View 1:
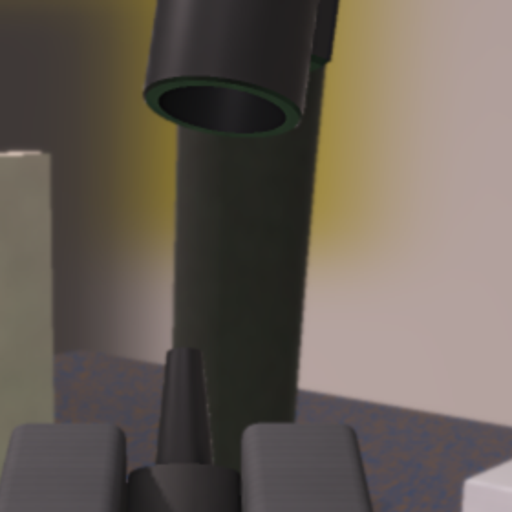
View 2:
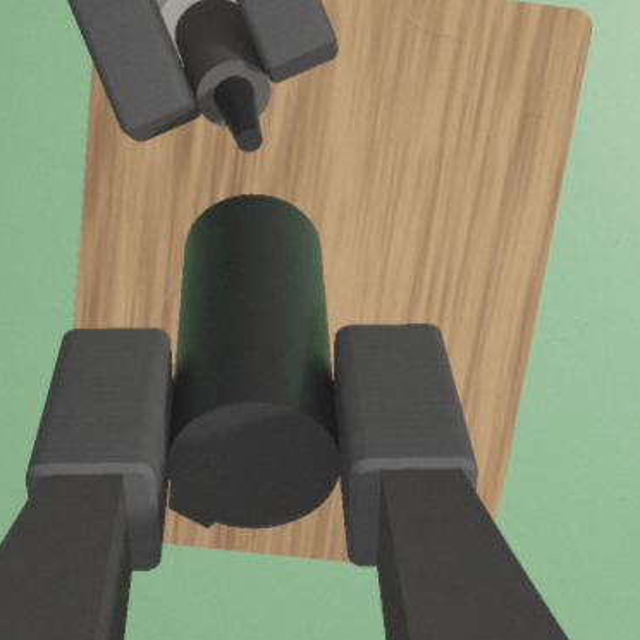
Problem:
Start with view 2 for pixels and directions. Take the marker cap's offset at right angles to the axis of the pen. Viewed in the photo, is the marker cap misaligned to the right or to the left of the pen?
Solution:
Left

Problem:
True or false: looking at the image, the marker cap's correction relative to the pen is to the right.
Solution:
True

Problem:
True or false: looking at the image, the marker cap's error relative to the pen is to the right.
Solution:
False

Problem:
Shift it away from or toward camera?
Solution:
Away

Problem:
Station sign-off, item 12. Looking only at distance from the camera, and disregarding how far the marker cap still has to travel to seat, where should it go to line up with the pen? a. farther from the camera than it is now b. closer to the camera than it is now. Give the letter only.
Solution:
a

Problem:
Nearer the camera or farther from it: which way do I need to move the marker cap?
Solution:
Farther from it.

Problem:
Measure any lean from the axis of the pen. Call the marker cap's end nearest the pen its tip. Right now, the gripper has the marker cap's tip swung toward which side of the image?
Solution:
Right

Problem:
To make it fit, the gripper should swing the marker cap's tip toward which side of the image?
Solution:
Left

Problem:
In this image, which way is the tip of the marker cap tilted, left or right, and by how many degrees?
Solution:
Right, 9 degrees

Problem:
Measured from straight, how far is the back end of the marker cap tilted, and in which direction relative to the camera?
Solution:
7°, toward the camera

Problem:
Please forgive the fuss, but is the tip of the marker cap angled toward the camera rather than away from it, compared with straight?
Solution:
No
